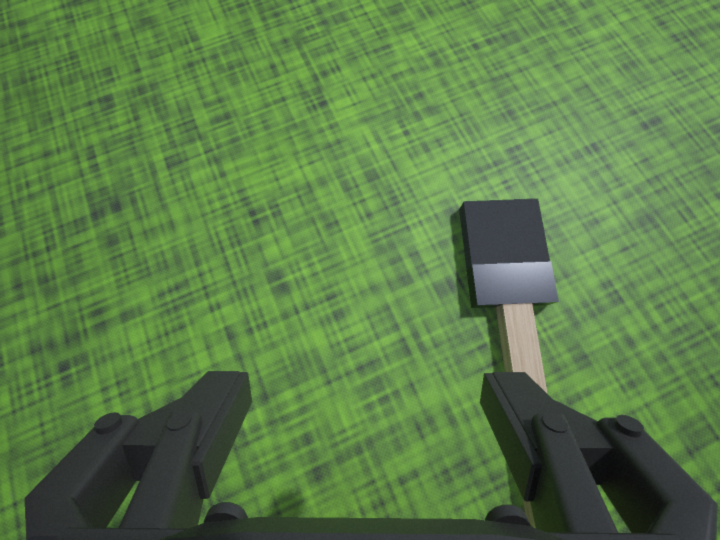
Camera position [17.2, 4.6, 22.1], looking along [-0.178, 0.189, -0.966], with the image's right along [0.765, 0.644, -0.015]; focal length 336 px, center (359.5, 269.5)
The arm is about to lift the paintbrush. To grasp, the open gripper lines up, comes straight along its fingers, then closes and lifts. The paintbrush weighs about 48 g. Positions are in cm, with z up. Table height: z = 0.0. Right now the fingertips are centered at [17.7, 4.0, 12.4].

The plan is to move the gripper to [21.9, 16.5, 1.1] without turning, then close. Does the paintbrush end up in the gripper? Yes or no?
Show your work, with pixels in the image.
Open fingertips: [490, 262] and [588, 262]
Their height above the table: 1.1 cm
Way in: a finger hits the paintbrush at [475, 272].
Answer: No

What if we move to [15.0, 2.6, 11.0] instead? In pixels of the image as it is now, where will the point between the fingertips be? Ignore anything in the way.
[271, 360]

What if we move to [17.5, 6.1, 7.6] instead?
[394, 334]

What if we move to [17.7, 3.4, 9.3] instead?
[354, 394]

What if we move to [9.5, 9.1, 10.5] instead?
[288, 141]

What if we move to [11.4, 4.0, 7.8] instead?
[254, 280]

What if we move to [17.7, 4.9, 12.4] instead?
[385, 361]

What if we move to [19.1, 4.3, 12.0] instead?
[411, 413]
